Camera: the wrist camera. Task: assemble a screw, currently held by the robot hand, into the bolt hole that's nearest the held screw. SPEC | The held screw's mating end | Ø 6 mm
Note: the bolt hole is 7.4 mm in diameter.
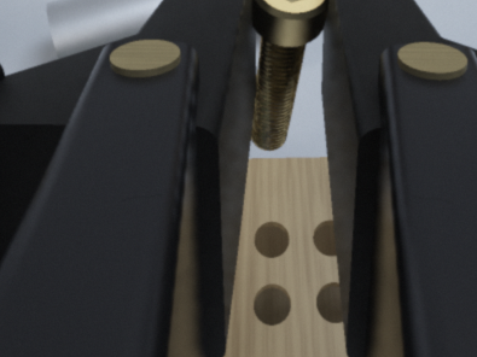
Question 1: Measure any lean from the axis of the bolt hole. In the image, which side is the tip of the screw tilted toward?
Left
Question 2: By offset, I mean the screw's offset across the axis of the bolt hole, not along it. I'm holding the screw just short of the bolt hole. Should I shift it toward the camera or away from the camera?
I should shift it toward the camera.
